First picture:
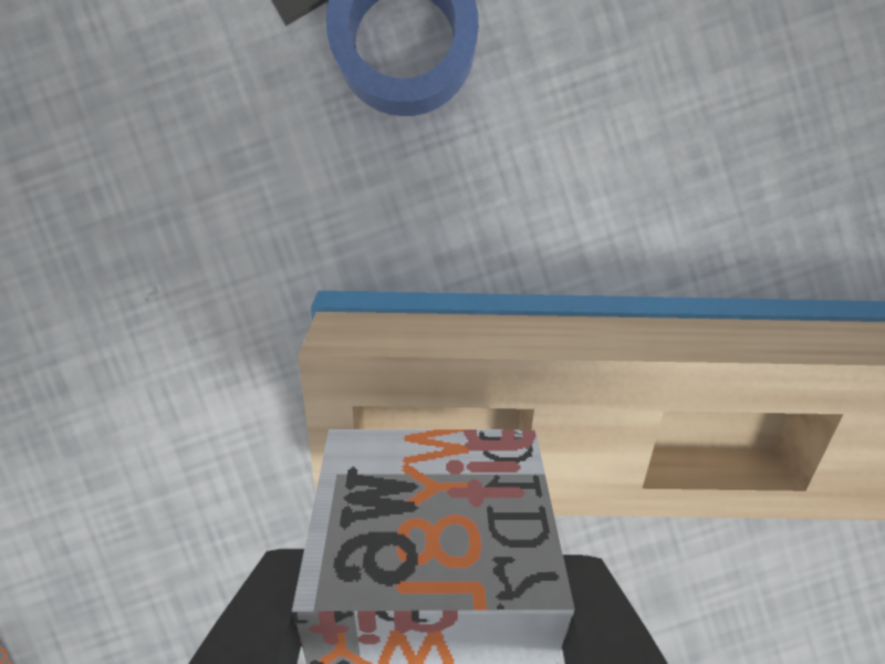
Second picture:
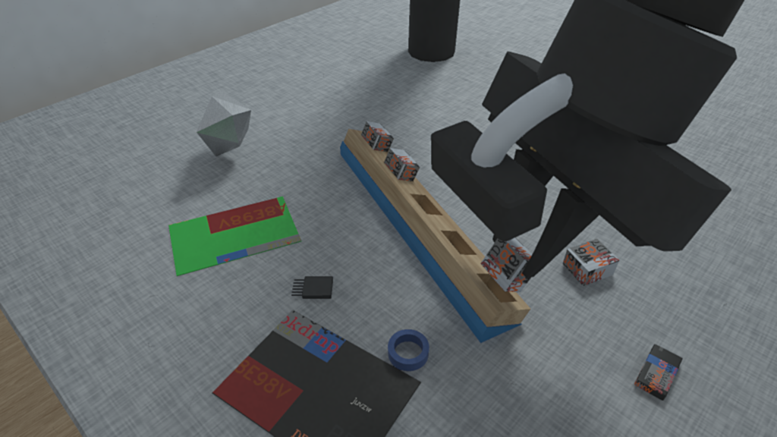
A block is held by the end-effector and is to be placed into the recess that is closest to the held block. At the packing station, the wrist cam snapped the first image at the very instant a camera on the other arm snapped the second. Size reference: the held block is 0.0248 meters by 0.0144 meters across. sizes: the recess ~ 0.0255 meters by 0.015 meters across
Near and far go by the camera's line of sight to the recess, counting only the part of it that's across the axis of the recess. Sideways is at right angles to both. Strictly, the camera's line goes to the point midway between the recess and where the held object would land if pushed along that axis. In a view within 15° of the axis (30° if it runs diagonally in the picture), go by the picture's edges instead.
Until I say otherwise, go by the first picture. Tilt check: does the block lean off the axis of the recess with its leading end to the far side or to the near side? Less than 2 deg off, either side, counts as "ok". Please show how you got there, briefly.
Leading end at [431, 467]
20 mm back along its center line: [433, 626]
If it were straight, that would be at [429, 614]
The difference has a component of 13.1 px to the far side
At about 6.2 px/mm, that's 13.1 / 6.2 = 2.1 mm
Its rear end leans asin(2.1 / 20) = 6° that way, so its leading end points to the near side
Final answer: near side
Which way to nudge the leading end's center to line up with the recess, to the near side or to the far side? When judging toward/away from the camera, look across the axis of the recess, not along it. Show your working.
The first picture: leading end at [431, 467], recess at [442, 448]
The second picture: leading end at [499, 278], recess at [496, 287]
Let g be the gap along the axis, d the offset away from the first picture's camera, and s the offset to the right in the first picture
s ≈ -1.4 mm
In the first picture it looks 2.4 mm out along the axis: 0.66 g + 0.75 d + 0.01 s = 2.4
In the second picture it looks 5.7 mm out along the axis: 0.88 g + 0.4 d + 0.25 s = 5.7
Solving: g = 9.0 mm, d = -4.7 mm
Final answer: far side
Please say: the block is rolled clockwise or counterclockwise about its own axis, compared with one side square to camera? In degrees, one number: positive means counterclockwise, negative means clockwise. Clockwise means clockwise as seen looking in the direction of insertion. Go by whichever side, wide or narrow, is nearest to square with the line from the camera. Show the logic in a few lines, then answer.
Across its leading end, its midline runs from [334, 467] to [528, 468]
Square to the camera, that would run from [334, 469] to [528, 466]
So it's rolled about 1° clockwise
Final answer: -1
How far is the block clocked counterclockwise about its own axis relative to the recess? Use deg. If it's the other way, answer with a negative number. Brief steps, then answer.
Across its leading end, its midline runs from [334, 467] to [528, 468]
Matched to the recess, that would run from [334, 467] to [528, 468]
So it's rolled about 0°
Final answer: 0
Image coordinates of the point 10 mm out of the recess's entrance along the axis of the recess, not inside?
[442, 500]
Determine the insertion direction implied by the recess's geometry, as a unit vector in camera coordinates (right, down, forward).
[0.00, -0.50, 0.86]
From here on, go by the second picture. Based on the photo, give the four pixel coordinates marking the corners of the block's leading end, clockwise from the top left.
[480, 263], [495, 265], [520, 292], [504, 291]
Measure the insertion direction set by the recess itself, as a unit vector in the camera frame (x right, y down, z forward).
[-0.39, 0.79, 0.47]
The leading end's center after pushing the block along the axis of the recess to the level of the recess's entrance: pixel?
[492, 289]
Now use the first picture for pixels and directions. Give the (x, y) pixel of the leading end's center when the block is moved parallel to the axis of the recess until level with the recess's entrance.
[432, 423]
